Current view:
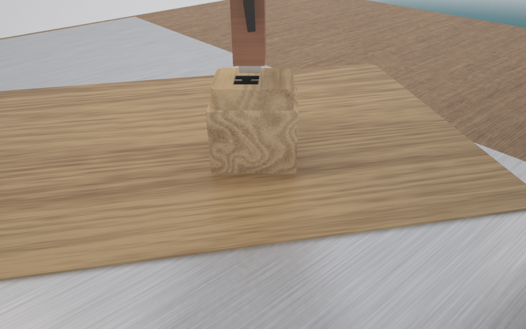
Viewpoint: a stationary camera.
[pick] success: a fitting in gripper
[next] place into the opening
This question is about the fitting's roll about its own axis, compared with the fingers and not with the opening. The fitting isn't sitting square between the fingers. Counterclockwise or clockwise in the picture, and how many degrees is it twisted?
Clockwise, 8°

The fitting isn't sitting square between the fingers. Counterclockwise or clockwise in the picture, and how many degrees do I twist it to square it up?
Counterclockwise, 8°

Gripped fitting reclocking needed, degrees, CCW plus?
+8°

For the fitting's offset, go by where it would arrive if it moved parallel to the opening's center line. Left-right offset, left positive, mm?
-3.2 mm
